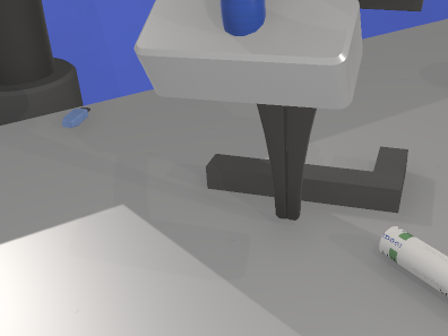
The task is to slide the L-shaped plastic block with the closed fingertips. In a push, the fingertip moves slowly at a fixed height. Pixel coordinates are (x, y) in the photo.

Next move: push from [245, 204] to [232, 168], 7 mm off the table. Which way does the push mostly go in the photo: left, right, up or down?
up

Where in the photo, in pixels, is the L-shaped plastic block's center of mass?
[322, 179]

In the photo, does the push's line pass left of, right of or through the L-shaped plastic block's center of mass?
Left of it

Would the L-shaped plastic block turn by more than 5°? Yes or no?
Yes
